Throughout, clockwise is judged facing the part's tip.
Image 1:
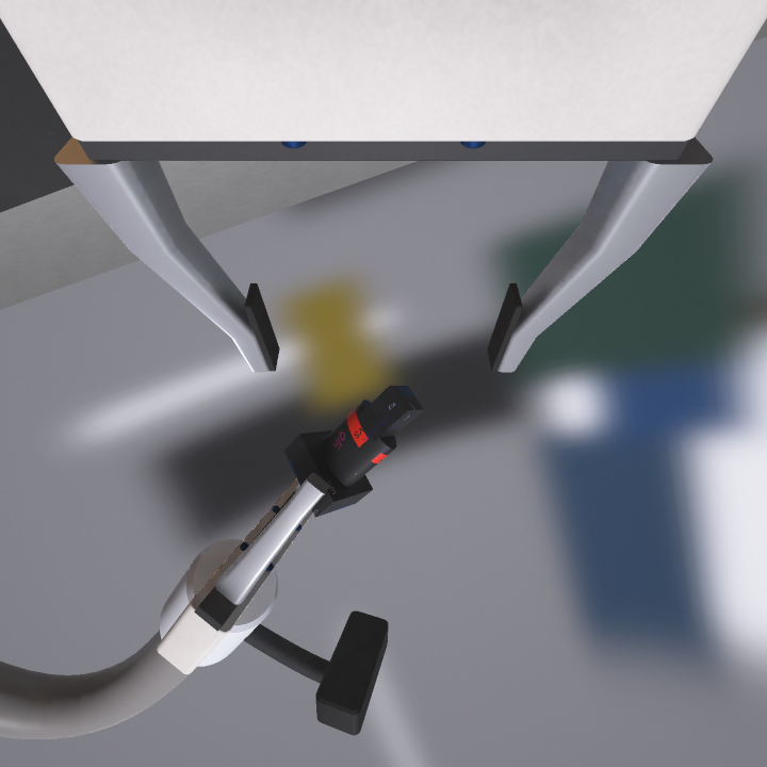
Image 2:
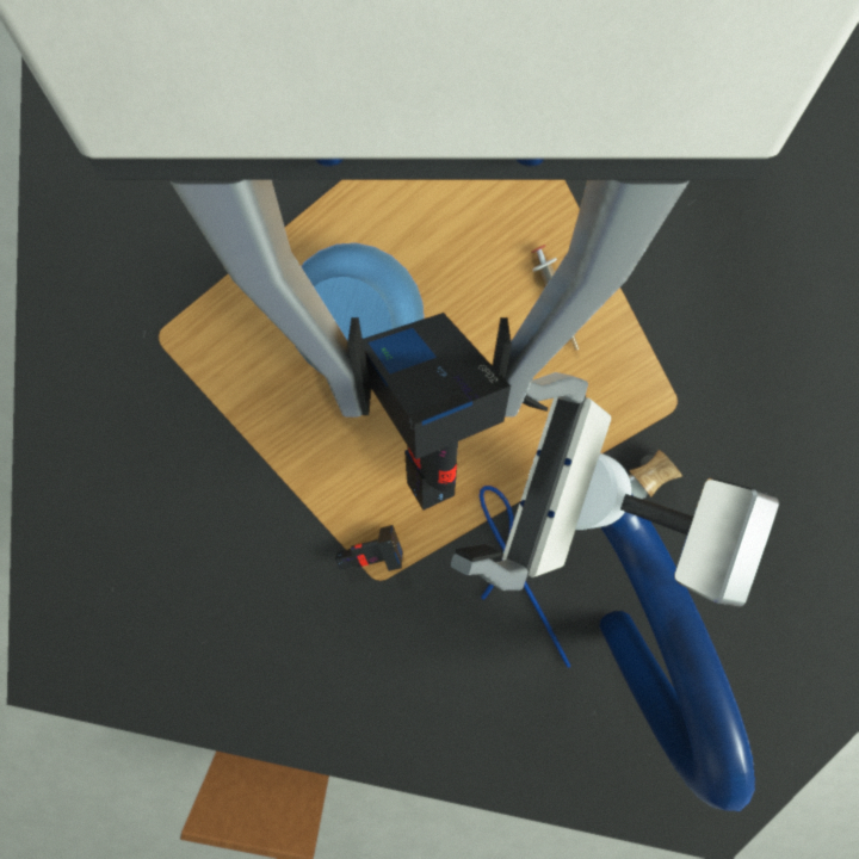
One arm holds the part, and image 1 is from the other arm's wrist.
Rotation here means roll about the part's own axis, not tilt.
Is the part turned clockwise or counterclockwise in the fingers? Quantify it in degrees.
clockwise, 28.0 degrees
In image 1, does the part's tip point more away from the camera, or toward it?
toward
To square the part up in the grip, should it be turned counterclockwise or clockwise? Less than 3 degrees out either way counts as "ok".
counterclockwise
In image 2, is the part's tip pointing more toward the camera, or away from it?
away
